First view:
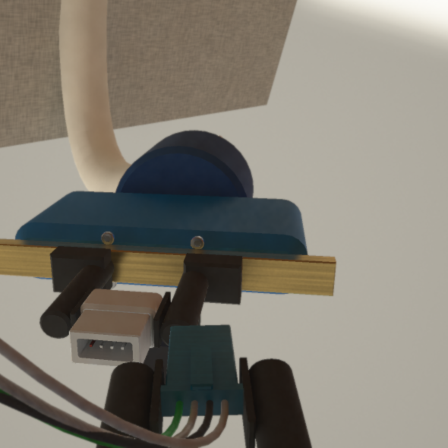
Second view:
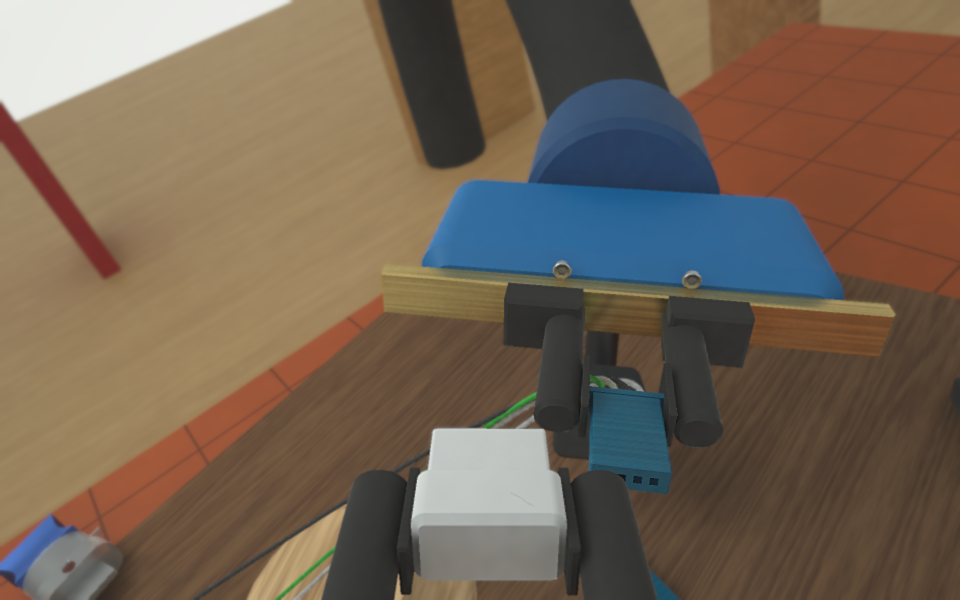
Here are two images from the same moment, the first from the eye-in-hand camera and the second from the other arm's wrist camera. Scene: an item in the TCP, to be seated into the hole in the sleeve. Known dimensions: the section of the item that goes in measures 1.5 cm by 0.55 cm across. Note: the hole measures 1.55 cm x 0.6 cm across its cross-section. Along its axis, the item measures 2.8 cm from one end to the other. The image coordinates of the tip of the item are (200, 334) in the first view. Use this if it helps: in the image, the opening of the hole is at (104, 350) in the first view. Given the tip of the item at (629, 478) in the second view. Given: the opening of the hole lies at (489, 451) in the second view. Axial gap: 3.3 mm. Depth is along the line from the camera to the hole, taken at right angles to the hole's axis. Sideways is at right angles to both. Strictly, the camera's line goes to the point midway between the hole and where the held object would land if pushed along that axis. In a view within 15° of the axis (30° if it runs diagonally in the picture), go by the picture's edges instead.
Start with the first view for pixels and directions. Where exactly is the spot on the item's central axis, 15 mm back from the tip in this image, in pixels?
(201, 367)

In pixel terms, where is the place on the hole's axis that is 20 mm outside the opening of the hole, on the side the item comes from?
(78, 397)

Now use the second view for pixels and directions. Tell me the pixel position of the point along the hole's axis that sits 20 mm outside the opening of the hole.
(489, 389)

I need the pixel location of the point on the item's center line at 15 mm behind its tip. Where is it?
(626, 433)

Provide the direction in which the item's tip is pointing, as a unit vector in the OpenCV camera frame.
[-0.16, 0.40, -0.90]

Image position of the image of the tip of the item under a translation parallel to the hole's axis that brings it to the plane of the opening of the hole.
(633, 491)

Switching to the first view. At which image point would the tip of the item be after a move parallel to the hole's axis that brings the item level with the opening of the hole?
(202, 327)

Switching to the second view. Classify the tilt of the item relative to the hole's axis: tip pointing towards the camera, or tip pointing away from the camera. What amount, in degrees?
3° towards

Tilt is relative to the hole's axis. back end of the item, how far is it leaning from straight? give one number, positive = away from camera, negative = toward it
+3°

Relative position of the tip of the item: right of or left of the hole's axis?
right

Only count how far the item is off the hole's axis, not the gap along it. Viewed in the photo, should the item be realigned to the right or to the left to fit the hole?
Left

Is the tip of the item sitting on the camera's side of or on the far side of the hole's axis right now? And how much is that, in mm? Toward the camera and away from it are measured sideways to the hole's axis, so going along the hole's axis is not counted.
13.2 mm to the far side

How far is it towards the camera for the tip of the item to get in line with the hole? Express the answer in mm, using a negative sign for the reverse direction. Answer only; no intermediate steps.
13.2

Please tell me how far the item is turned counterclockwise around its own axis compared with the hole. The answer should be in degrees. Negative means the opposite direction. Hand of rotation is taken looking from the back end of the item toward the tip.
2

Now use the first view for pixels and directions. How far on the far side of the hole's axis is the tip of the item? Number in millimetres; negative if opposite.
-18.1

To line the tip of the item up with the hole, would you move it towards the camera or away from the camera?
away
